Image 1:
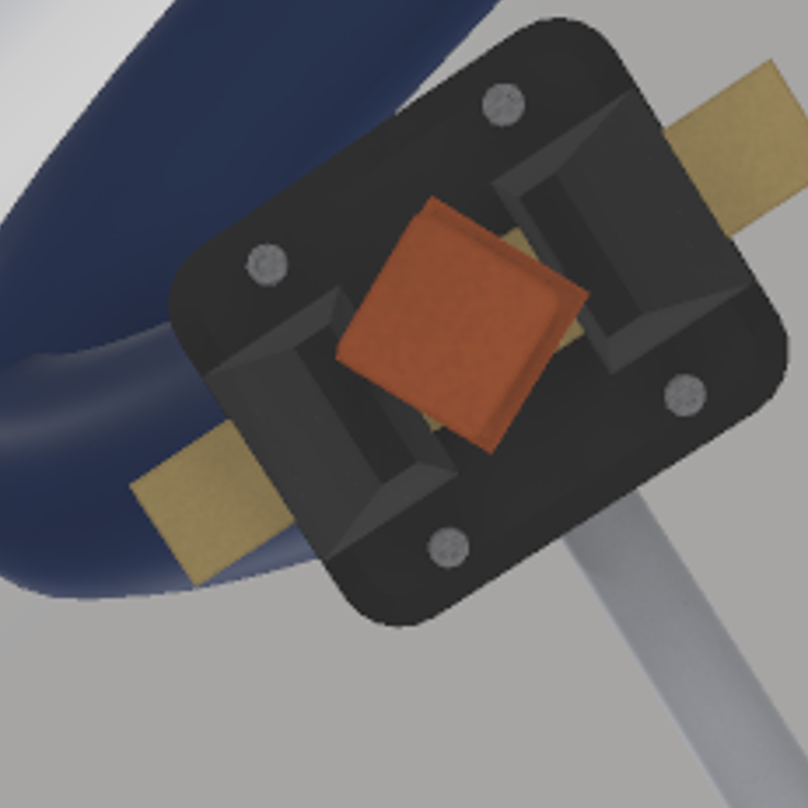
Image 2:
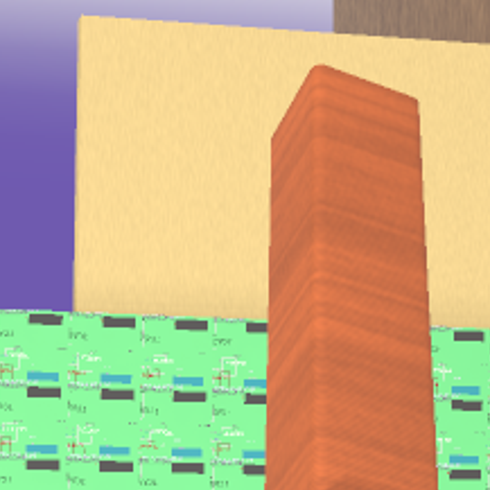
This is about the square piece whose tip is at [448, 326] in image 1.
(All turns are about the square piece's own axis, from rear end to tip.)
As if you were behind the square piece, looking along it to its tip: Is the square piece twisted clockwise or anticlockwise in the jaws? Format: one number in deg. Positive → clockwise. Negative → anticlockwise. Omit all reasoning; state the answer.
26
